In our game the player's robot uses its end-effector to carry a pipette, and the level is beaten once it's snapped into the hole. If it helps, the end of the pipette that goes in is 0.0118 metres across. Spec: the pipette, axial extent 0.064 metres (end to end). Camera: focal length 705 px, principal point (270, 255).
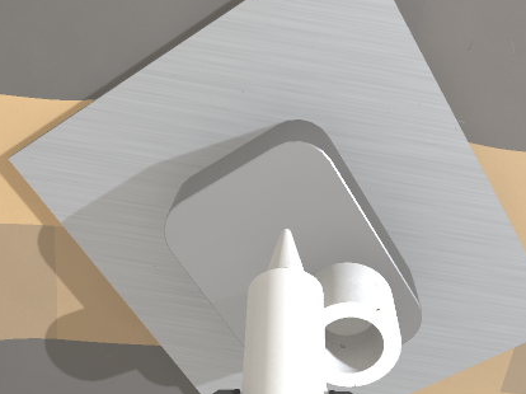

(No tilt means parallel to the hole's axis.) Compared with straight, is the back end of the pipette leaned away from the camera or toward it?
Away from the camera
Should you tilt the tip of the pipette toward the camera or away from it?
away
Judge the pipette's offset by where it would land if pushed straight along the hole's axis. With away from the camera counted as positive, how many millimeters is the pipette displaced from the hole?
-41.3 mm
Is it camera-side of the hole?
Yes.
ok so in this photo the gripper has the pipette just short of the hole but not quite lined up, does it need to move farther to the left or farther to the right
farther to the right
